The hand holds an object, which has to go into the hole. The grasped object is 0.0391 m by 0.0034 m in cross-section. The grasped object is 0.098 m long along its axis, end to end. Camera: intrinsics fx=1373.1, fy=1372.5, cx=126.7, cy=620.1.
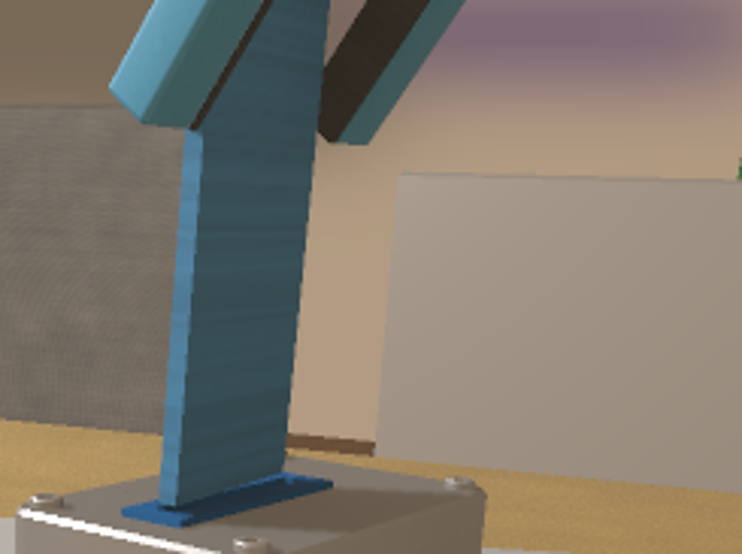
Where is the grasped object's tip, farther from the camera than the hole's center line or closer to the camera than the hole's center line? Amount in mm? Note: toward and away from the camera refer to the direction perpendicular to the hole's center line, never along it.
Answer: Unclear from this view: somewhere between 5 mm closer and 6 mm farther. I'd look again from closer, or from another side.
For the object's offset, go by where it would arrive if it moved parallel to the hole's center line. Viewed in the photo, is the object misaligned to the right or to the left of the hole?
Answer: Left
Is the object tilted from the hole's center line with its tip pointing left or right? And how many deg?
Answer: Left, 2°
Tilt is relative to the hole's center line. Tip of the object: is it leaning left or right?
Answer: Left.
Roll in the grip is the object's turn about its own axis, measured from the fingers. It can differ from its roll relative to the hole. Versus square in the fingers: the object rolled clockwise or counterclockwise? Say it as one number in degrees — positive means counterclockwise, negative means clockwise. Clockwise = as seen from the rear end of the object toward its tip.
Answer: +6
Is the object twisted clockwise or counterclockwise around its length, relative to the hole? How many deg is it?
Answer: Counterclockwise, 6°
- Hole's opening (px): (233, 493)
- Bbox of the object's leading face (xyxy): [158, 469, 283, 507]
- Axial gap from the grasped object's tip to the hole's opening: 1 mm
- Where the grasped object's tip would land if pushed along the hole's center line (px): (224, 494)
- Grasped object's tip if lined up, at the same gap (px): (233, 486)
